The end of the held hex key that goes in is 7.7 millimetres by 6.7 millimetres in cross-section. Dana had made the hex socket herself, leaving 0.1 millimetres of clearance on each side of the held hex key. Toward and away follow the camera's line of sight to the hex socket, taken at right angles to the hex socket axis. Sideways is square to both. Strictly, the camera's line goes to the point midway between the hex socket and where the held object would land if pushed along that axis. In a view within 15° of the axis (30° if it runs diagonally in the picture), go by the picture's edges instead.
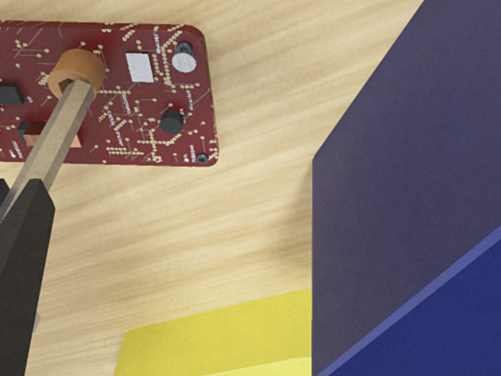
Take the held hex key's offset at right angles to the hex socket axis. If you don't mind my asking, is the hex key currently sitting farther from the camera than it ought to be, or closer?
closer
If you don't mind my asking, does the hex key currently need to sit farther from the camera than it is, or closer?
farther
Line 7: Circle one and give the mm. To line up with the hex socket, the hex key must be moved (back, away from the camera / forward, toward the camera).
Back, away from the camera, 3.4 mm
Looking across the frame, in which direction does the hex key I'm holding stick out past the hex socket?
To the right.
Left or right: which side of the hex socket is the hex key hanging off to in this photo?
right
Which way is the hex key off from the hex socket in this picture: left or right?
right
